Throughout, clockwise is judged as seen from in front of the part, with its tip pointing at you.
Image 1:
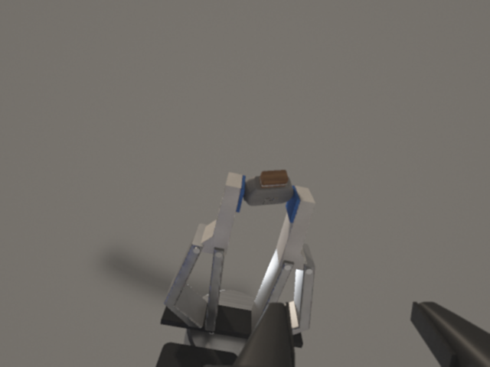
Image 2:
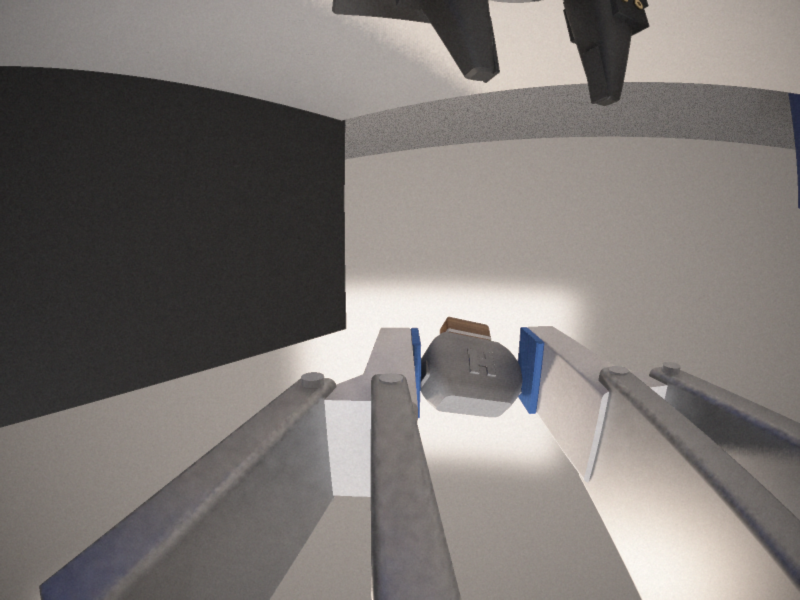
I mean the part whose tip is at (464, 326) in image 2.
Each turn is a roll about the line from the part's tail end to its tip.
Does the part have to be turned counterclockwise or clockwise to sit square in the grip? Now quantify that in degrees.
Clockwise, 18°
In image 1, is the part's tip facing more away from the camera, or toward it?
Toward
